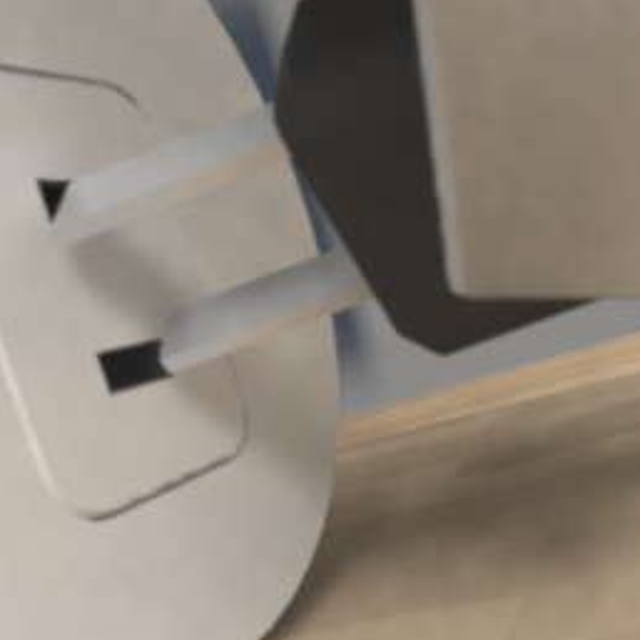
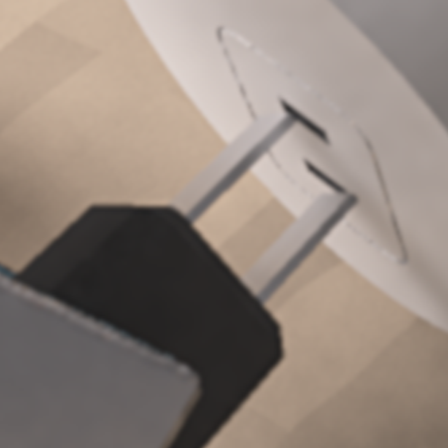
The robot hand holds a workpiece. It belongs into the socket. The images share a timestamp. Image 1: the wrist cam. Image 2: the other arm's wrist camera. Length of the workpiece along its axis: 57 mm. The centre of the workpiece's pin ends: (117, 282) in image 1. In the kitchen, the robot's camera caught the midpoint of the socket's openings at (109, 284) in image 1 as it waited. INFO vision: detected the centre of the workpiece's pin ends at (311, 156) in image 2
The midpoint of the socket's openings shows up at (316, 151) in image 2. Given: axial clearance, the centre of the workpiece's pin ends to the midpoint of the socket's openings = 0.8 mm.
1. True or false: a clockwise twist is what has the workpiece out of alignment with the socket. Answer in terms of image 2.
False
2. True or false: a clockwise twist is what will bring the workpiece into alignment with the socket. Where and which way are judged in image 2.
True
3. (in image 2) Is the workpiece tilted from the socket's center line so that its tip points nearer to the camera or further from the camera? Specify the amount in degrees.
9° further
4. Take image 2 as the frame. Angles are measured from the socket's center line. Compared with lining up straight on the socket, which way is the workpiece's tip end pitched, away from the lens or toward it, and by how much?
Away from the lens, 9°
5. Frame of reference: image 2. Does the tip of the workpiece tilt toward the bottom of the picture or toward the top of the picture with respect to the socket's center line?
Up
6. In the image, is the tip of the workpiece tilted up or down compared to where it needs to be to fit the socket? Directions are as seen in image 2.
up
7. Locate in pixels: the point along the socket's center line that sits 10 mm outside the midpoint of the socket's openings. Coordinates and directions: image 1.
(223, 249)
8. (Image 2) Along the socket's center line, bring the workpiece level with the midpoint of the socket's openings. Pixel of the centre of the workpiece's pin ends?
(316, 152)
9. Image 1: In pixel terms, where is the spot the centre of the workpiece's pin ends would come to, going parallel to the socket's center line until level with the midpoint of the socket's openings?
(109, 285)
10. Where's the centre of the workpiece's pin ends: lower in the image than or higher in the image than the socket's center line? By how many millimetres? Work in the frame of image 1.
0.1 mm lower
